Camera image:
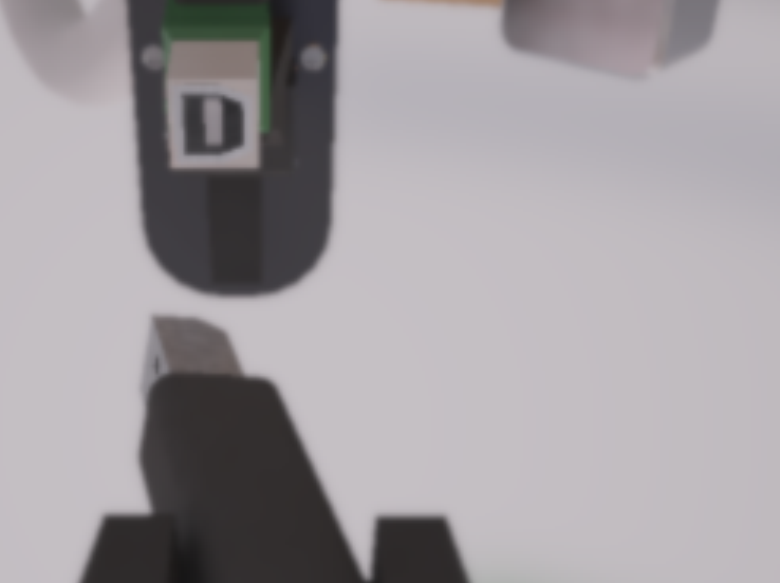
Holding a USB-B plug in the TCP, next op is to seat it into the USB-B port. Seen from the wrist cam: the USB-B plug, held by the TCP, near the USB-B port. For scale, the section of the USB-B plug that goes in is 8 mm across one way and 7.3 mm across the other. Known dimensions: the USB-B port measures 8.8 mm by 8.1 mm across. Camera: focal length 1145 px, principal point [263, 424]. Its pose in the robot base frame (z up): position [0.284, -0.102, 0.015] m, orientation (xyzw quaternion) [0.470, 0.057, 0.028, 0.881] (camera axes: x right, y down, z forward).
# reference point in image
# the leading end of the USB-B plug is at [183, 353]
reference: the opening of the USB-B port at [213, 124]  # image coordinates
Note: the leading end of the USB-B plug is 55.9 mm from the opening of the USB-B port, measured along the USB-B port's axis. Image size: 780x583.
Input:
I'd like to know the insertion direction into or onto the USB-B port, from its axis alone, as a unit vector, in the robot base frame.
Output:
[0.10, -0.99, -0.10]
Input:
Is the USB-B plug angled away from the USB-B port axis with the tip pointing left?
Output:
yes
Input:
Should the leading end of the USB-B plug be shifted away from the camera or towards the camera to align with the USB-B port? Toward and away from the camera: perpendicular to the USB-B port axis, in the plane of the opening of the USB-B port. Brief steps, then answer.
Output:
Tip at [183, 353], USB-B port at [213, 124]
Gap along the axis ≈ 55.9 mm
Pushed straight in, it lands at [207, 102]
Its miss has a component of 21.2 px towards the camera
Scale that way ≈ 7.13 px/mm
Offset = 21.2 / 7.13 = 3.0 mm
Answer: away
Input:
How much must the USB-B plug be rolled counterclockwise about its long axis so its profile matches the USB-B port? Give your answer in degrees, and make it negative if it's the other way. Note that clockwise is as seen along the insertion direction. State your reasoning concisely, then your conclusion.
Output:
Across its tip, its midline runs from [144, 351] to [221, 355]
Matched to the USB-B port, that would run from [144, 358] to [221, 348]
So it's rolled about 12° clockwise
Answer: 12
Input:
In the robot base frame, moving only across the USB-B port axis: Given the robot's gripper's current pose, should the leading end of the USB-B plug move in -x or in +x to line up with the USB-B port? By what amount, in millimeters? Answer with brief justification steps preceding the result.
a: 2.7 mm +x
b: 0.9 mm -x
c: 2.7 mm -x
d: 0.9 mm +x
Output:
Move right ≈ 1.0 mm, along [0.99, 0.10, 0.04]
Move away from the camera ≈ 3.0 mm, along [-0.03, -0.11, 0.99]
x: 1.0 × 0.99 + 3.0 × -0.03 = 0.9 mm
Answer: d
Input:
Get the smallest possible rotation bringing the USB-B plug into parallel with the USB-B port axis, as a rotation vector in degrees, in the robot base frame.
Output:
[7, -1, 13]
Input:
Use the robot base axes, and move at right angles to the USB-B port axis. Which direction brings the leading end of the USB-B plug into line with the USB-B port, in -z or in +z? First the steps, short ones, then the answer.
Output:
Move right ≈ 1.0 mm, along [0.99, 0.10, 0.04]
Move away from the camera ≈ 3.0 mm, along [-0.03, -0.11, 0.99]
z: 1.0 × 0.04 + 3.0 × 0.99 = 3.0 mm
Answer: +z
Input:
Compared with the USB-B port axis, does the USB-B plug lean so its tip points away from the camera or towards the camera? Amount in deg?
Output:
away, 7°
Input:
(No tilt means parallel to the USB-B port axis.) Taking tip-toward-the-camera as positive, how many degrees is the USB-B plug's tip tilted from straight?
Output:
-7 degrees
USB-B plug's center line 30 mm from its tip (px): [254, 558]
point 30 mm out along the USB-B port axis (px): [203, 240]
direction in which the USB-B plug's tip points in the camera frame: [-0.23, -0.54, 0.81]
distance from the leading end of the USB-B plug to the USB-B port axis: 3.1 mm
